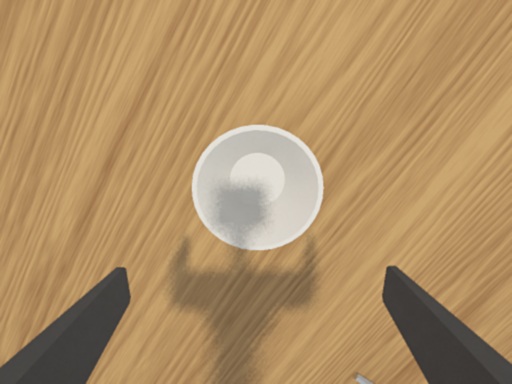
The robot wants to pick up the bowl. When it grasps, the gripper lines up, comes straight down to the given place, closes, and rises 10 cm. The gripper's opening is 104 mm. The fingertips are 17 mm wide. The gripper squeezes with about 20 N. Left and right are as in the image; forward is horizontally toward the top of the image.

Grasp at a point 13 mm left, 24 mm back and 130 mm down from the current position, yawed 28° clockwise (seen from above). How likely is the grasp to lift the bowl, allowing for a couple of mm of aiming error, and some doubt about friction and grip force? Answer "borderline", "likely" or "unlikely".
borderline
